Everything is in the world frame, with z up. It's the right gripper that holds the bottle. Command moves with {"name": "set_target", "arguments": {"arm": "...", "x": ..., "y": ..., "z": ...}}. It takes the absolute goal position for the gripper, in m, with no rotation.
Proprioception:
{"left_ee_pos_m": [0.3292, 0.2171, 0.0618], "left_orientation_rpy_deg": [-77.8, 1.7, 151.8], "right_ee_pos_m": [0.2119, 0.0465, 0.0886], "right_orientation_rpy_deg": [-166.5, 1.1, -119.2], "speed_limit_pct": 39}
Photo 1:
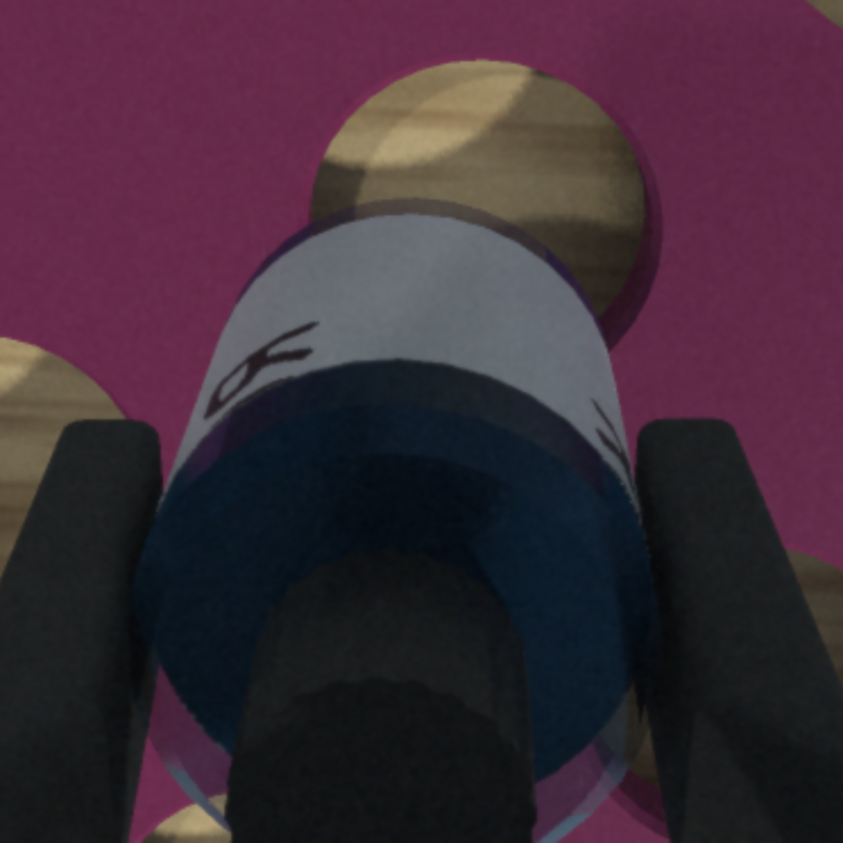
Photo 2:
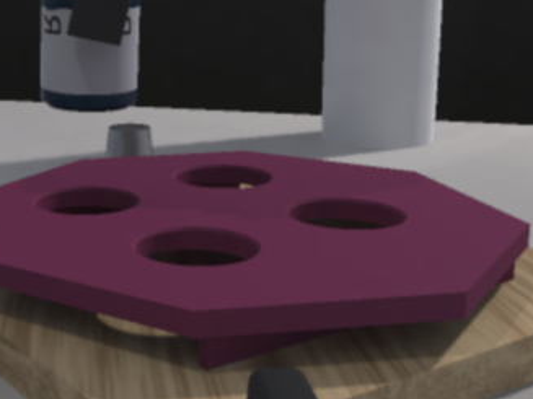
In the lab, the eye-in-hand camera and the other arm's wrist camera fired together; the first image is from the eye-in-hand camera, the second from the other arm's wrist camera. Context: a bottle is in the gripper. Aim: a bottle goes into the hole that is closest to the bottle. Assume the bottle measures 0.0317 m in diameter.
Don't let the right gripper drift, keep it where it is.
{"name": "set_target", "arguments": {"arm": "right", "x": 0.2119, "y": 0.0465, "z": 0.0886}}
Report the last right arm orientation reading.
[-166.5, 1.1, -119.2]
